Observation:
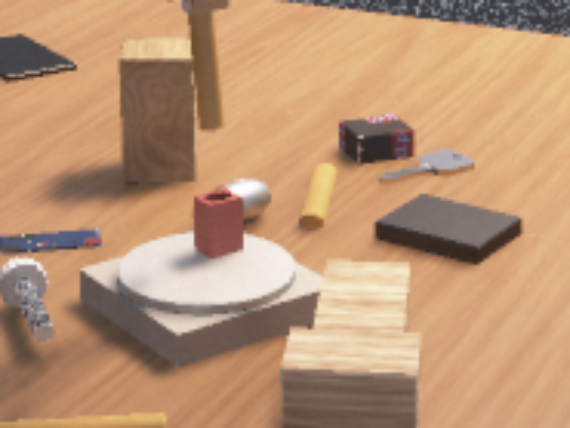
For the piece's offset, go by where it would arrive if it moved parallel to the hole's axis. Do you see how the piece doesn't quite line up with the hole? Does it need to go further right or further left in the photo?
It needs to go further right.

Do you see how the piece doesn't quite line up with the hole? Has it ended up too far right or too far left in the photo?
It's ended up too far left.

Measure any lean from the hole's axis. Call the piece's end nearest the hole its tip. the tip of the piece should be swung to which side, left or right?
left

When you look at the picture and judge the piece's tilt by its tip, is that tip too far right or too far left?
The tip is too far right.

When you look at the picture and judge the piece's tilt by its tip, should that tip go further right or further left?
The tip should go further left.
